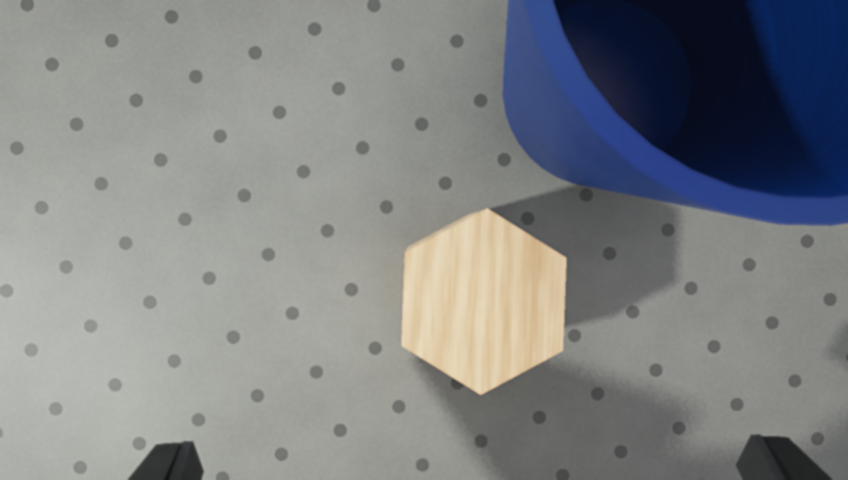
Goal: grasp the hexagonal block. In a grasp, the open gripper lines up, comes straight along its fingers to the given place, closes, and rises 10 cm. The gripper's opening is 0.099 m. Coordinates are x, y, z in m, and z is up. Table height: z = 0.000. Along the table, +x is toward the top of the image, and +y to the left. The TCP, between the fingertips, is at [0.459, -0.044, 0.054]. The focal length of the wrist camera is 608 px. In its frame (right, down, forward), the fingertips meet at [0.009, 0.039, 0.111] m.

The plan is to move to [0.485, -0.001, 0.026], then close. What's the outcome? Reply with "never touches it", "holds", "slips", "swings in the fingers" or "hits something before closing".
hits something before closing

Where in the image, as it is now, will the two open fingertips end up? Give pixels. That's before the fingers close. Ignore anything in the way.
[52, 297] and [488, 294]

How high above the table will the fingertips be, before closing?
0.026 m

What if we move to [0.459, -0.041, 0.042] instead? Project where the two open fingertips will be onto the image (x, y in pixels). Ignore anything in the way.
[204, 433] and [693, 427]

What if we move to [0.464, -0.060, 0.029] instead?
[314, 391] and [752, 387]

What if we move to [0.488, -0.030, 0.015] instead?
[198, 279] and [599, 276]
